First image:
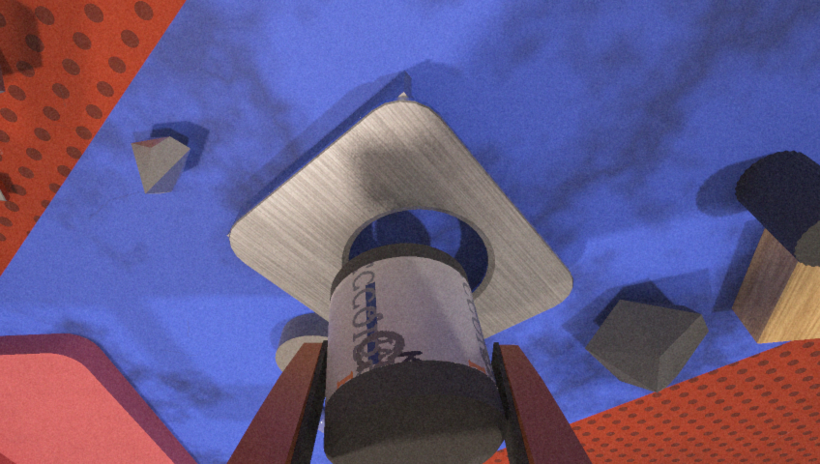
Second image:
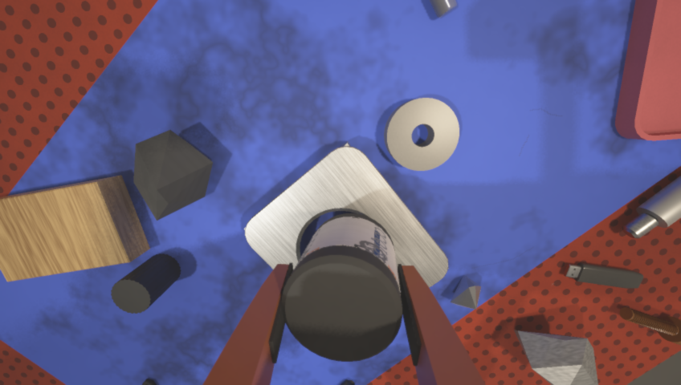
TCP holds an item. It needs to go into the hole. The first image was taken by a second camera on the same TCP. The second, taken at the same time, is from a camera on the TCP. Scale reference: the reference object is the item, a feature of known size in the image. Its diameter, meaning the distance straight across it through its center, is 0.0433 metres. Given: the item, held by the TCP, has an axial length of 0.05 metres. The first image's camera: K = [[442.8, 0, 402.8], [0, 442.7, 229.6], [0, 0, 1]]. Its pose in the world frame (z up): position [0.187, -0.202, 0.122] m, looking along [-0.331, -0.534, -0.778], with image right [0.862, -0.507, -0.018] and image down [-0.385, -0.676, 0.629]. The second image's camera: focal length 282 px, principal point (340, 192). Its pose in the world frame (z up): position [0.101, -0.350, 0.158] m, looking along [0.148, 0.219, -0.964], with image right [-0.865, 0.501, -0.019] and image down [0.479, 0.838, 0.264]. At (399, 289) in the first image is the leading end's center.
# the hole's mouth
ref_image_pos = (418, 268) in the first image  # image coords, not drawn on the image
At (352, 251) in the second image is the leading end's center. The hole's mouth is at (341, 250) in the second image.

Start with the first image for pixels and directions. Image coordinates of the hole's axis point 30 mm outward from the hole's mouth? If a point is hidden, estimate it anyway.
(418, 344)
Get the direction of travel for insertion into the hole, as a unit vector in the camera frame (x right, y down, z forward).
[0.02, -0.63, 0.78]
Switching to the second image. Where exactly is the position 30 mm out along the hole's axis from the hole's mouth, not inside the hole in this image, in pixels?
(339, 282)
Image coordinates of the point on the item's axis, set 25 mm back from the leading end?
(347, 277)
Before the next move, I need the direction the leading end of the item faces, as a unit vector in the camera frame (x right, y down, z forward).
[0.13, -0.23, 0.96]
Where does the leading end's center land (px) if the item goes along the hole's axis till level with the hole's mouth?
(352, 246)
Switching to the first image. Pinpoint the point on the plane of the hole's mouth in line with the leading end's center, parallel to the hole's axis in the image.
(399, 274)
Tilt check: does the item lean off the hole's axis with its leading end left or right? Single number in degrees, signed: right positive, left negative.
-6
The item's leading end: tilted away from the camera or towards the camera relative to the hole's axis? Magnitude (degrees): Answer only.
towards, 2 deg
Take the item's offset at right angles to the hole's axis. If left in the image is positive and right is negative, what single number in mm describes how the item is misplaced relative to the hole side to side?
+6 mm
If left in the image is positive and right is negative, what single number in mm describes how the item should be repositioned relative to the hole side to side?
-6 mm
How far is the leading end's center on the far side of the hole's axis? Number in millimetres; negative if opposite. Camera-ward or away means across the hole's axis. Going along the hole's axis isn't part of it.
3
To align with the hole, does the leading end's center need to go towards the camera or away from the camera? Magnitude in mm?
towards, 3 mm
